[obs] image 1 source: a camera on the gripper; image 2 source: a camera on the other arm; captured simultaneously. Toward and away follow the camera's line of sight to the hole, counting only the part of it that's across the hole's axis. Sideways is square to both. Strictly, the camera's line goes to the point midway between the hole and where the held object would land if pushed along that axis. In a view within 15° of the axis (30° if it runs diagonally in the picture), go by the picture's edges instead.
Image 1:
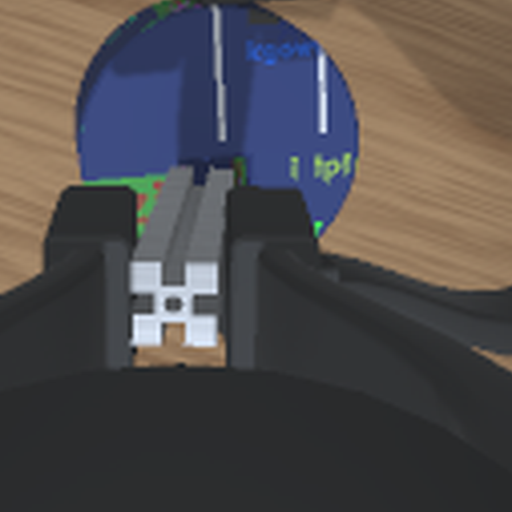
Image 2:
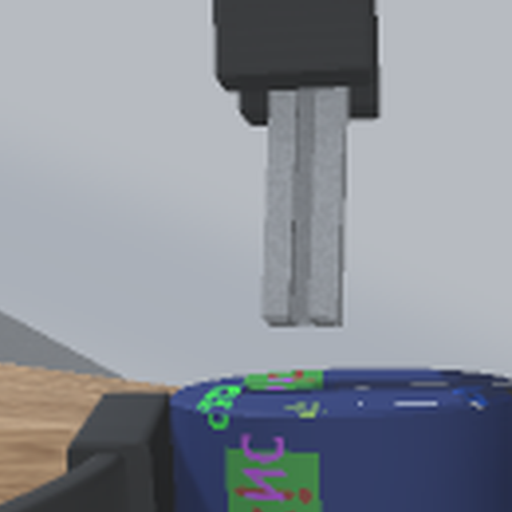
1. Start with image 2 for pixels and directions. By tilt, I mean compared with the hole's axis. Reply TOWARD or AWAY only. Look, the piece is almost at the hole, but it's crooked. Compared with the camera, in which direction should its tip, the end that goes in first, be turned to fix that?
AWAY
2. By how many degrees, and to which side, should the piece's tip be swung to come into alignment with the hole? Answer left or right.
3.4 degrees, right
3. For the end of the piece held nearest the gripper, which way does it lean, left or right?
right
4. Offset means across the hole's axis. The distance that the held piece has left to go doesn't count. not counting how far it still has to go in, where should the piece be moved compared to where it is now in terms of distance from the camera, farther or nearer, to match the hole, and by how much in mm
nearer, 3.6 mm
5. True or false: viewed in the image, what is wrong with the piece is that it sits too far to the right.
True
